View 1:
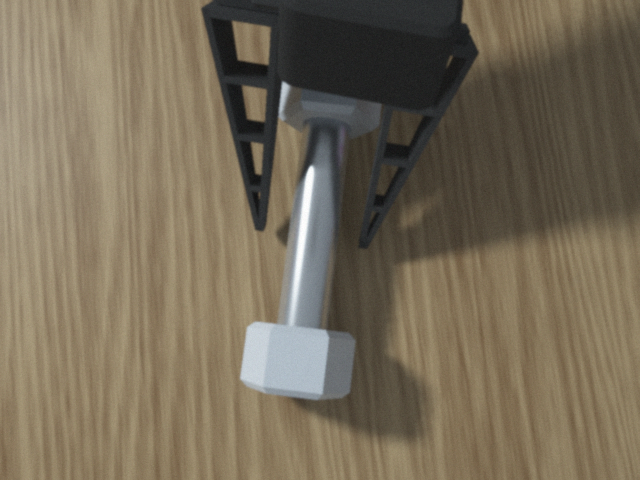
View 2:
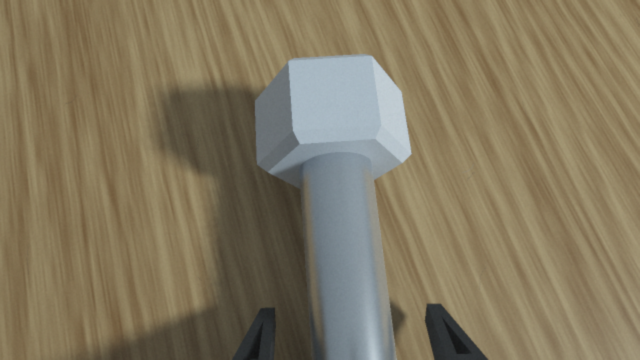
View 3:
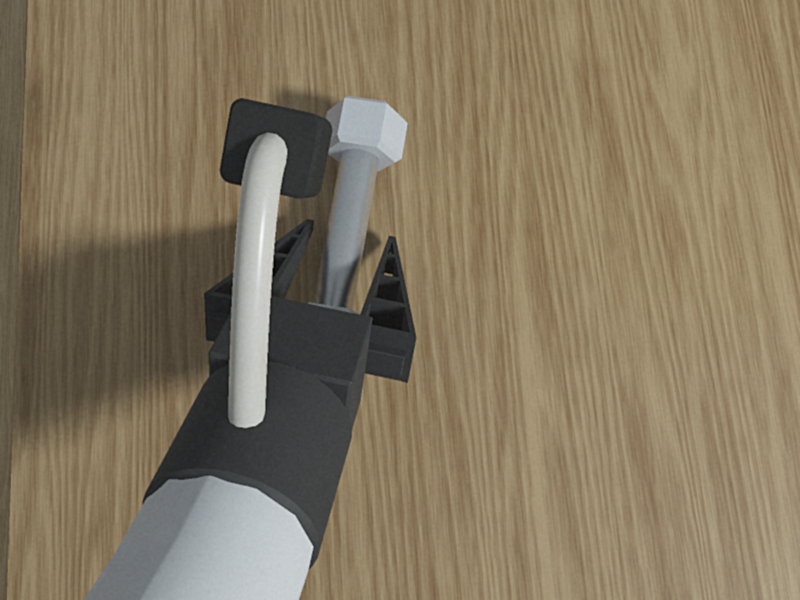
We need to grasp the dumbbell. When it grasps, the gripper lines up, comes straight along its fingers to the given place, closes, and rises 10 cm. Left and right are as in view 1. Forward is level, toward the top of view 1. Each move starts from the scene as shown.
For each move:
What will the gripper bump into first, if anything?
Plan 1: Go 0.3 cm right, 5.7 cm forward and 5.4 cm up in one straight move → Nothing
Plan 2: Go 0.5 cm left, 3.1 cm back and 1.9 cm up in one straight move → Nothing
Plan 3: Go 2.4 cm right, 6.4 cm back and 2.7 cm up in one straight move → The dumbbell
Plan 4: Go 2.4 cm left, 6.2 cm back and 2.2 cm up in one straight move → The dumbbell
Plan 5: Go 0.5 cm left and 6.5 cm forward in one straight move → The dumbbell
